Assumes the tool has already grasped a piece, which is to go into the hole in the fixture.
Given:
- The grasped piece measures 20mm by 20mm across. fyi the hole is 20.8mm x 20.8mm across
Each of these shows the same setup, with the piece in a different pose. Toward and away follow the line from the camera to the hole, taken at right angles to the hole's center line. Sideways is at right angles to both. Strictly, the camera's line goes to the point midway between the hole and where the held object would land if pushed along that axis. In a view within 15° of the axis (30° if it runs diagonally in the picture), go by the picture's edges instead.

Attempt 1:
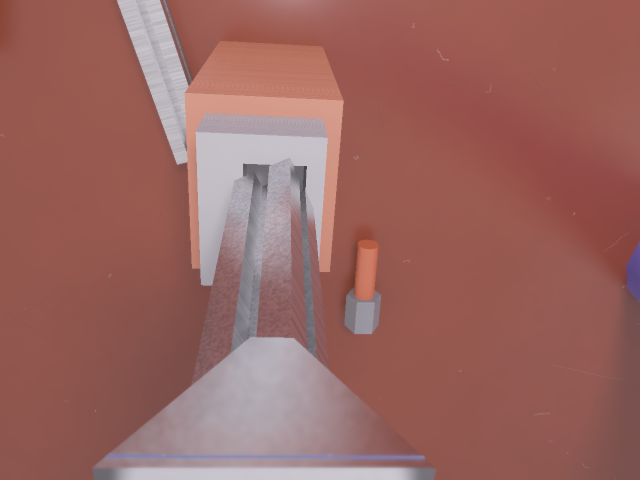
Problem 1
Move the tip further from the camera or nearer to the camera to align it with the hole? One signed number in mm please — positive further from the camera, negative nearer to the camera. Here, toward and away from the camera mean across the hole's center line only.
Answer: 0.1
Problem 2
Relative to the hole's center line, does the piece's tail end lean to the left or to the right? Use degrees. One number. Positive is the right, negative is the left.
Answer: 0
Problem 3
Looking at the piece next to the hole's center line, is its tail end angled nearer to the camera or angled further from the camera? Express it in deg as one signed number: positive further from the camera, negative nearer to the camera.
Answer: 2
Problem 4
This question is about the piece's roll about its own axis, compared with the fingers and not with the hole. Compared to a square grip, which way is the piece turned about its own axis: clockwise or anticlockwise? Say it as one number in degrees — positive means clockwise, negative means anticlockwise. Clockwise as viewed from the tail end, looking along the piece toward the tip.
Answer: -26
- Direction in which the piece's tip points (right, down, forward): [-0.05, -0.47, 0.88]
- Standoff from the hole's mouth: 0.5 mm

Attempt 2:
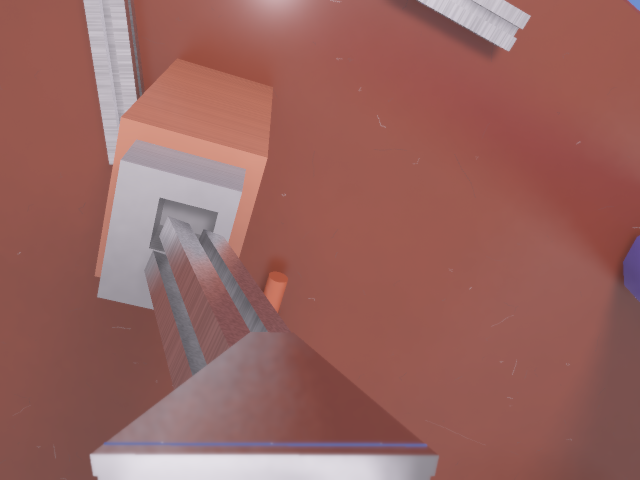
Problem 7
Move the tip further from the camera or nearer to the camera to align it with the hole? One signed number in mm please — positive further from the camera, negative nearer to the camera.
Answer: 0.0
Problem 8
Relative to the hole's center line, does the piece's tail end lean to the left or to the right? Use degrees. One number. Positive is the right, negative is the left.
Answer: 13
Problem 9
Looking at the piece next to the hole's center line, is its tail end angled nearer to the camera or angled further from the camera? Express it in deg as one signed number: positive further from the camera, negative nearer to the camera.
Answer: -14
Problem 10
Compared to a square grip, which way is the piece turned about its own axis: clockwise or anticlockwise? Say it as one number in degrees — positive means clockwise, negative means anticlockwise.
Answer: 27
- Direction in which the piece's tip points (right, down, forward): [-0.35, -0.30, 0.89]
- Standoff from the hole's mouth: 15.1 mm

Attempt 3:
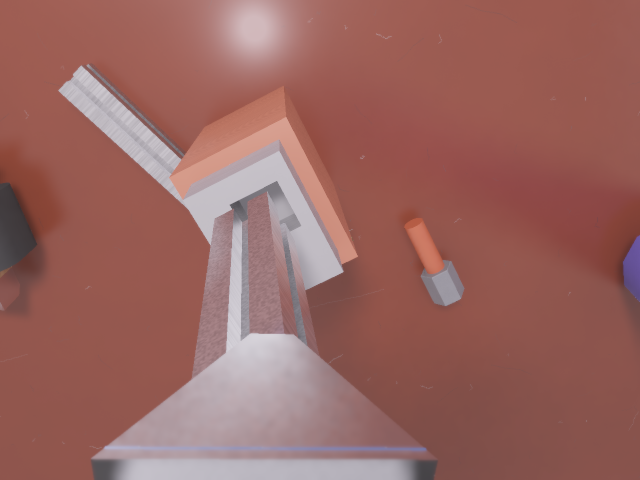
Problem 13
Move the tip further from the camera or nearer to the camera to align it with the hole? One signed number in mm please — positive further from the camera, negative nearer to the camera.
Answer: 4.2
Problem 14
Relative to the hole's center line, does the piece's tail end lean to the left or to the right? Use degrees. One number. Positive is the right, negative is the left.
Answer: 3
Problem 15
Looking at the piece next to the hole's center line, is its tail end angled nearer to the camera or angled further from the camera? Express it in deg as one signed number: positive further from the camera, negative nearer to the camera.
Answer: 1
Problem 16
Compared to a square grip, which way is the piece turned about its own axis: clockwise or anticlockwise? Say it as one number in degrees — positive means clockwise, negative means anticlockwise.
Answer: -29
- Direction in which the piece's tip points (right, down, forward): [-0.12, -0.37, 0.92]
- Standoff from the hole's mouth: 28.8 mm

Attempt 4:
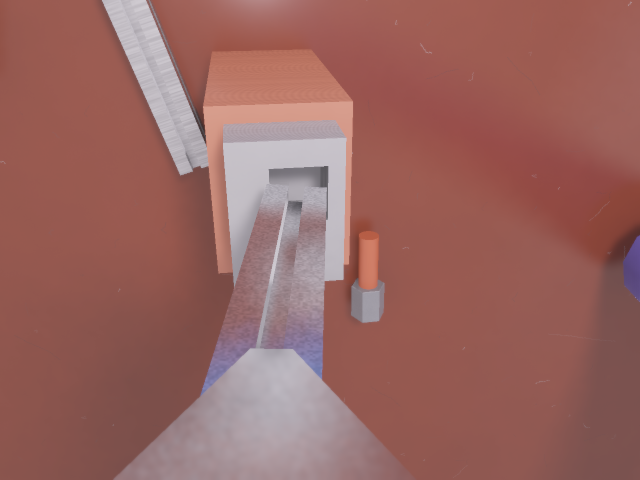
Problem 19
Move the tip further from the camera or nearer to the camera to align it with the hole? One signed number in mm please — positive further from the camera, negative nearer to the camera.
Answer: -1.6
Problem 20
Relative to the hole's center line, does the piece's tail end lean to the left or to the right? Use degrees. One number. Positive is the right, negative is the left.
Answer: -8
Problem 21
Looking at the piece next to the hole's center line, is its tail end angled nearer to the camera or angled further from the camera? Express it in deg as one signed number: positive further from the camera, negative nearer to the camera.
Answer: -4
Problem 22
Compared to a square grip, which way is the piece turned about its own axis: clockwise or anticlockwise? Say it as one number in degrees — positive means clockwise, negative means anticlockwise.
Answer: 0
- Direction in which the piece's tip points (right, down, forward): [0.02, -0.41, 0.91]
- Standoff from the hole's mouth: 10.7 mm
